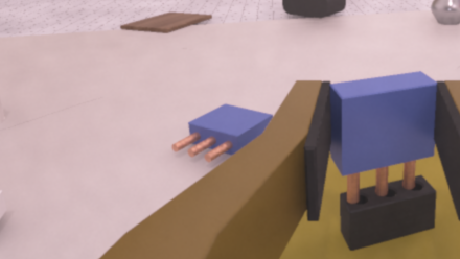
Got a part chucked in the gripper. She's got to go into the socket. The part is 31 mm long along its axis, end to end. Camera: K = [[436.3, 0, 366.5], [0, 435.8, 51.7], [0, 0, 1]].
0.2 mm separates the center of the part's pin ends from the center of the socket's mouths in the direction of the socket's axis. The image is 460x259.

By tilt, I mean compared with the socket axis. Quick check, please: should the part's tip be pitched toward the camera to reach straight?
Yes

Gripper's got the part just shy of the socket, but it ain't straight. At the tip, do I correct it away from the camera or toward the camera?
Toward

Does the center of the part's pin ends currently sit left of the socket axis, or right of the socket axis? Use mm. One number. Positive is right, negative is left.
-1.8

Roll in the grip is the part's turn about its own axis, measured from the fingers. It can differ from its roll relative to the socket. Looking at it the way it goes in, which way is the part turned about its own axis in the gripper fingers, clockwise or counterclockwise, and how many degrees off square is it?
22° counterclockwise

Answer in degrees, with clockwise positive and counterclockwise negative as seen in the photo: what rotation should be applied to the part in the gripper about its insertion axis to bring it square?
+22°

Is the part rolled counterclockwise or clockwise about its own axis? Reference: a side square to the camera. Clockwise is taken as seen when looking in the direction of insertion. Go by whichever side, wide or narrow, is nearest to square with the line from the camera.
Counterclockwise

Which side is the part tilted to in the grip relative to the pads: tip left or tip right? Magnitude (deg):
Left, 1 deg

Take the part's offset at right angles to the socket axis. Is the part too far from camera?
No
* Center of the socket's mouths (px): (388, 191)
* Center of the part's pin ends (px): (381, 192)
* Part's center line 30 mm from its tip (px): (384, 88)
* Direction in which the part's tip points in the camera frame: [-0.02, 0.95, 0.32]
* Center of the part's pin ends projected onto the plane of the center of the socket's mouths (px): (381, 193)
